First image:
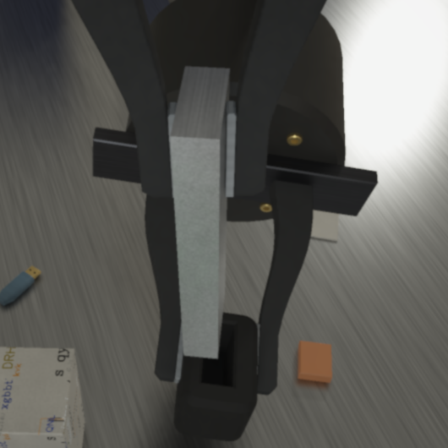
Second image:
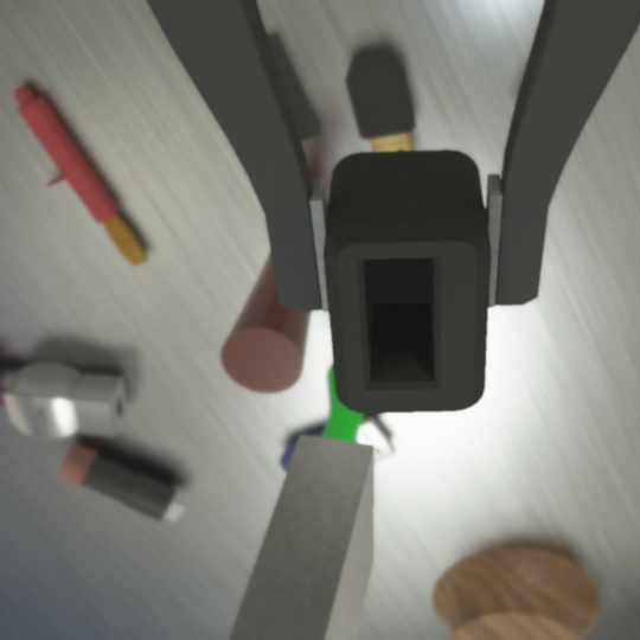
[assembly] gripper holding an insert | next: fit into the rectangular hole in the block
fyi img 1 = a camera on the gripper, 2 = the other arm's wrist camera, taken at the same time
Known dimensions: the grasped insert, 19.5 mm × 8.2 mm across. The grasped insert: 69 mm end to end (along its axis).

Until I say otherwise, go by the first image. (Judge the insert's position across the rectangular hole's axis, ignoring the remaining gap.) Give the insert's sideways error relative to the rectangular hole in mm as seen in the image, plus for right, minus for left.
-5.8 mm
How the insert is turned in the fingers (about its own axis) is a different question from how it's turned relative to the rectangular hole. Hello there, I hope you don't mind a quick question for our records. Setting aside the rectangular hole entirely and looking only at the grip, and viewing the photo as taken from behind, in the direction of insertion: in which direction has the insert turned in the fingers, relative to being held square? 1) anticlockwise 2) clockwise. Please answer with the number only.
2
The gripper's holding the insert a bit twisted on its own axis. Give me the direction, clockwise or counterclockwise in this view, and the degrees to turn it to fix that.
Counterclockwise, 7°
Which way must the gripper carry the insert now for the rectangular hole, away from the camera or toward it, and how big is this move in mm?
Away from the camera, 8.0 mm.
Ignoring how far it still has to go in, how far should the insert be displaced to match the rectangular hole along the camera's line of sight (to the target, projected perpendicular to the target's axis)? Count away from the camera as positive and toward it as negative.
+8.0 mm
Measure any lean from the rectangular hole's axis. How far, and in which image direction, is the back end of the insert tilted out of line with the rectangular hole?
9° to the left
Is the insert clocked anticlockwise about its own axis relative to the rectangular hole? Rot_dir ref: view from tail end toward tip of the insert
no
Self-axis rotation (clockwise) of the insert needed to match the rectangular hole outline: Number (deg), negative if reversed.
-3
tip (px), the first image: (205, 322)
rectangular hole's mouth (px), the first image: (219, 351)
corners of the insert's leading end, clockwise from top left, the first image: (193, 289), (224, 292), (217, 358), (183, 355)
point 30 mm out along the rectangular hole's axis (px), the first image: (239, 290)
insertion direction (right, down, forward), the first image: [-0.14, 0.65, 0.75]
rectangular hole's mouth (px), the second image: (400, 326)
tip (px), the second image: (338, 501)
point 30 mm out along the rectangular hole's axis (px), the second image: (402, 503)
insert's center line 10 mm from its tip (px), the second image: (318, 572)
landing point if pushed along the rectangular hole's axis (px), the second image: (346, 367)
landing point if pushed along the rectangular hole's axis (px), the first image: (191, 368)
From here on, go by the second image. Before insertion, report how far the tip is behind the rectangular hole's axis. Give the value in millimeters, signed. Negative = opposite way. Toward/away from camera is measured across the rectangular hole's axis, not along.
7.1
